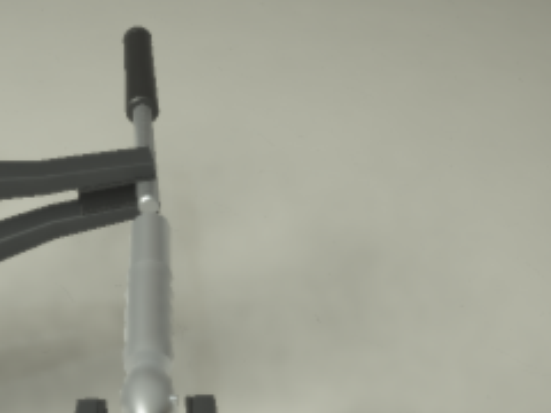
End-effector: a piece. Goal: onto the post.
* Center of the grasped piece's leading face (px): (150, 228)
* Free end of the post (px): (149, 206)
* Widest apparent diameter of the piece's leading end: 40 px
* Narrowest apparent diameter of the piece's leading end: 32 px
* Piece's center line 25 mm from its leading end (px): (149, 292)
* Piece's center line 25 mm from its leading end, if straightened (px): (155, 291)
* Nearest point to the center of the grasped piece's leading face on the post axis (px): (150, 228)
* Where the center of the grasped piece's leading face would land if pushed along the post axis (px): (149, 206)

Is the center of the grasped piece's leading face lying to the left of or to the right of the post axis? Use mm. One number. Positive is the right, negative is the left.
0.0

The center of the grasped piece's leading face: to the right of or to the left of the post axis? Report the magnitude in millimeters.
0.0 mm

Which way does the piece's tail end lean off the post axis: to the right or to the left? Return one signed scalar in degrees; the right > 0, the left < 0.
-3.0
